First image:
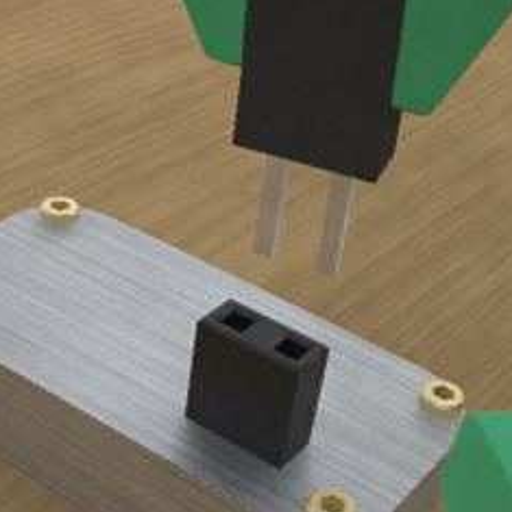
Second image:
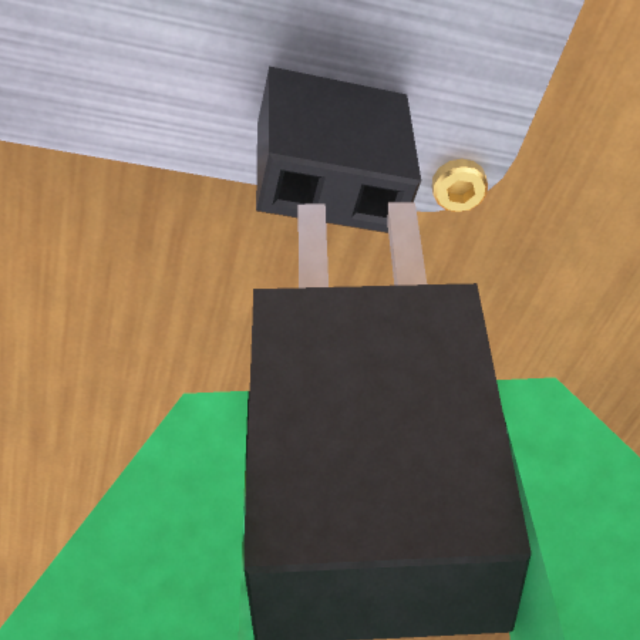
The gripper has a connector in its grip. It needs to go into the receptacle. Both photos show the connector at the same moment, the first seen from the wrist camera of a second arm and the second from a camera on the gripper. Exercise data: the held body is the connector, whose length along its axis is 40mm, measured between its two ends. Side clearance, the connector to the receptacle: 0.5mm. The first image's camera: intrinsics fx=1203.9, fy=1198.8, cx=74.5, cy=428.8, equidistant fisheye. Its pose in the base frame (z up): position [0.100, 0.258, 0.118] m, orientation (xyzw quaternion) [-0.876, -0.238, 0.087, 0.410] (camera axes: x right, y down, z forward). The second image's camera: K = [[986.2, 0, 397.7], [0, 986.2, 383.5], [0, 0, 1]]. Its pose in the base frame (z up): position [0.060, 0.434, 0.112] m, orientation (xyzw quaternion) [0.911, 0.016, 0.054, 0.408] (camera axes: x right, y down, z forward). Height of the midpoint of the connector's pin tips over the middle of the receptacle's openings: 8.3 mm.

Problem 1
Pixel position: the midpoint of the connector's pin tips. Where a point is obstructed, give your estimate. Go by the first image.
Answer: x=295, y=260
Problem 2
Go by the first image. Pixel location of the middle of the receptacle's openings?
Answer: x=263, y=332
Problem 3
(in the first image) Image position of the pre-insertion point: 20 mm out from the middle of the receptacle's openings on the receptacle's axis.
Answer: x=287, y=189
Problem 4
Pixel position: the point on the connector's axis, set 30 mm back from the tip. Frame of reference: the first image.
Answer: x=333, y=27
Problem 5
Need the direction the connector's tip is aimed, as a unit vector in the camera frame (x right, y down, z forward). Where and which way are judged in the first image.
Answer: [-0.05, 0.78, 0.62]
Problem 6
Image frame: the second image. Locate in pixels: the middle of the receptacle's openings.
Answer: x=338, y=198
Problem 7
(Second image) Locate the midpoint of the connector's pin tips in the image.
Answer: x=356, y=214
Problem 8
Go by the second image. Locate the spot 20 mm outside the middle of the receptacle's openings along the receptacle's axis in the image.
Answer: x=349, y=344
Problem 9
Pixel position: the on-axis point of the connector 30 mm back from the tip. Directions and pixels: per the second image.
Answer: x=377, y=478
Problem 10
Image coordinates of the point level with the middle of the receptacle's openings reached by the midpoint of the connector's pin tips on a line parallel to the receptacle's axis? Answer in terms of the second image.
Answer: x=351, y=159
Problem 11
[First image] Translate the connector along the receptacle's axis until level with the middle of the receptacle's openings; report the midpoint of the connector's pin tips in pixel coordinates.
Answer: x=285, y=316
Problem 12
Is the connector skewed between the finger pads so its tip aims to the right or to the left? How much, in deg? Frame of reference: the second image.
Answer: Right, 1°
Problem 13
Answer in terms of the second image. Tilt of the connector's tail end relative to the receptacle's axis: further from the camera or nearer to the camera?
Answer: Nearer
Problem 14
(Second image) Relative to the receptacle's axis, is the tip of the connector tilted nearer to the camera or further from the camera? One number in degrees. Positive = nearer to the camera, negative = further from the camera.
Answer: -2
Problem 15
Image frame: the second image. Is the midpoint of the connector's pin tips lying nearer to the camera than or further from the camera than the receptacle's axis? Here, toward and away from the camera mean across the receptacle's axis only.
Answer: Nearer
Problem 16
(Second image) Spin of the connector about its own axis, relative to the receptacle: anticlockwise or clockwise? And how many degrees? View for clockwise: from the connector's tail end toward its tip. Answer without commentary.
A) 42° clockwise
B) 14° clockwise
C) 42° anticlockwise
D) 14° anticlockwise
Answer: D
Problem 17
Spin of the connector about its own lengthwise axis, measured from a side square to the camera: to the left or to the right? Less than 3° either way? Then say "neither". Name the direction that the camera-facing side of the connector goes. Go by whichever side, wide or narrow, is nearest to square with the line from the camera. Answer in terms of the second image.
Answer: Right
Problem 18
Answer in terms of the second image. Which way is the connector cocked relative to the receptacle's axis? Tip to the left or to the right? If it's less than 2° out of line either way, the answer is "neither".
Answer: neither
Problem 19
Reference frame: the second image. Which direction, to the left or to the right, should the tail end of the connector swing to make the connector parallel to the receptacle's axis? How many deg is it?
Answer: 0°
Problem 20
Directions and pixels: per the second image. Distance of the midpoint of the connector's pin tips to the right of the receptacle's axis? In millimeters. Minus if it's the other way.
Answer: 1.6
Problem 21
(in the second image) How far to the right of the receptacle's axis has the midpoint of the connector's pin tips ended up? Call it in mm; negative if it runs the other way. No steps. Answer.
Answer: 1.6
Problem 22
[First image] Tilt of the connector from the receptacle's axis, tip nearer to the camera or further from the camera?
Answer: Nearer
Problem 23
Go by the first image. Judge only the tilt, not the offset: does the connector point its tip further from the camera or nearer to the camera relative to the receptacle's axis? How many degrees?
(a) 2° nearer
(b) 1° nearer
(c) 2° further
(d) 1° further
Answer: a
